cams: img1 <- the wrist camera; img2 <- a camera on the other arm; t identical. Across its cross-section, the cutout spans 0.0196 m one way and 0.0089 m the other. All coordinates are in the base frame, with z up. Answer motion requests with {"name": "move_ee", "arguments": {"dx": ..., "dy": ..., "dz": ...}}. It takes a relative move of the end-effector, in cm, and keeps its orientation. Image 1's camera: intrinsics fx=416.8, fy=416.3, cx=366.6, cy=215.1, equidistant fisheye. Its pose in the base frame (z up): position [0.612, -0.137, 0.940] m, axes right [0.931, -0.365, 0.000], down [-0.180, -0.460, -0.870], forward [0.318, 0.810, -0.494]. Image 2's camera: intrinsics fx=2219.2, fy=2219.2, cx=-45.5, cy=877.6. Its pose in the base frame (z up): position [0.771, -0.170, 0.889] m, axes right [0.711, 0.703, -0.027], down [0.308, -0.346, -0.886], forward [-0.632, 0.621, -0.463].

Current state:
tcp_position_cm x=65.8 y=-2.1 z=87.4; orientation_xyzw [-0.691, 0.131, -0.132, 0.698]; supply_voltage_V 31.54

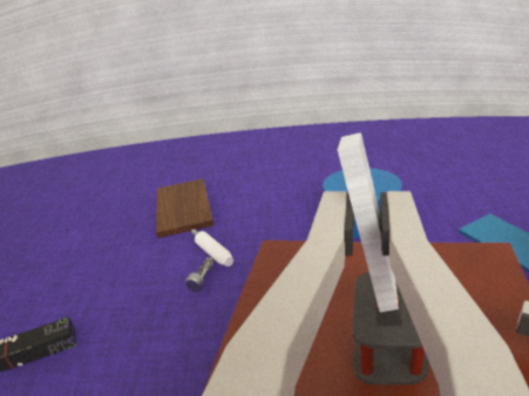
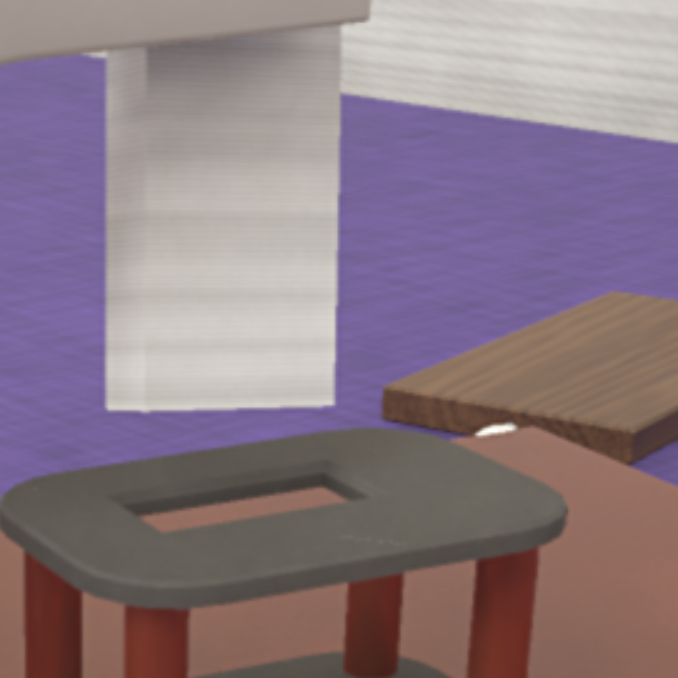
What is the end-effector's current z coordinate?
87.4 cm

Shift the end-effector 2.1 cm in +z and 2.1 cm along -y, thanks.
{"name": "move_ee", "arguments": {"dx": 0.0, "dy": -2.1, "dz": 2.1}}

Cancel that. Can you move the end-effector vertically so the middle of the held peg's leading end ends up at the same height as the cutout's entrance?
{"name": "move_ee", "arguments": {"dx": 0.0, "dy": 0.0, "dz": -0.8}}
